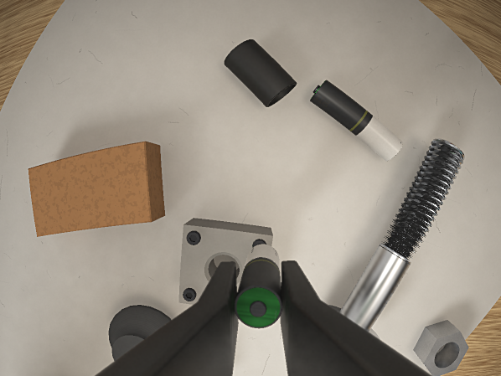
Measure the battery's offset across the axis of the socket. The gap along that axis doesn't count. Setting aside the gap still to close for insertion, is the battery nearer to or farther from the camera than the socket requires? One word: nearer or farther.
nearer
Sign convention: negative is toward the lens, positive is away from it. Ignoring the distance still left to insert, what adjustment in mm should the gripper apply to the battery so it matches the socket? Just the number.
9.9
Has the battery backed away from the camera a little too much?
No
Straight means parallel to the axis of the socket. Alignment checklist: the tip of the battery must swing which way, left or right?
left
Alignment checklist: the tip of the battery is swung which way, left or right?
right
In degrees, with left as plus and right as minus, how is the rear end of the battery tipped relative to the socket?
+3°
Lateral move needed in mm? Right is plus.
-17.2 mm
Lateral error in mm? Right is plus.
17.2 mm
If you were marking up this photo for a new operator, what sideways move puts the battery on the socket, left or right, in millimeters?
Left, 17.2 mm
